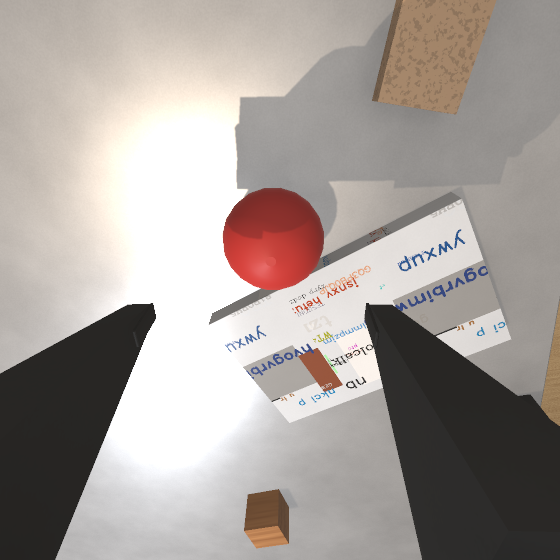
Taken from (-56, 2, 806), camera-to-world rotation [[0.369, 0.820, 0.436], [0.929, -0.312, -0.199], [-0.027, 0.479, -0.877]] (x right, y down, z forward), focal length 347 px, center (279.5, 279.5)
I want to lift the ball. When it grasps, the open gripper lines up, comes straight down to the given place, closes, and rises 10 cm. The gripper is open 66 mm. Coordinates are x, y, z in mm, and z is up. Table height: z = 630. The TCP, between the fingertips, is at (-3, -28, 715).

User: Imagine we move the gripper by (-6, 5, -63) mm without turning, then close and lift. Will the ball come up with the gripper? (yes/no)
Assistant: yes

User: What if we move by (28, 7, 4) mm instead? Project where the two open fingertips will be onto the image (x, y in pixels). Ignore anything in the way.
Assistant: (212, 377) and (410, 379)

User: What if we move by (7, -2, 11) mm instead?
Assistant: (149, 351) and (372, 352)

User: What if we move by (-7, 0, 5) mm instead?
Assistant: (135, 301) and (361, 301)
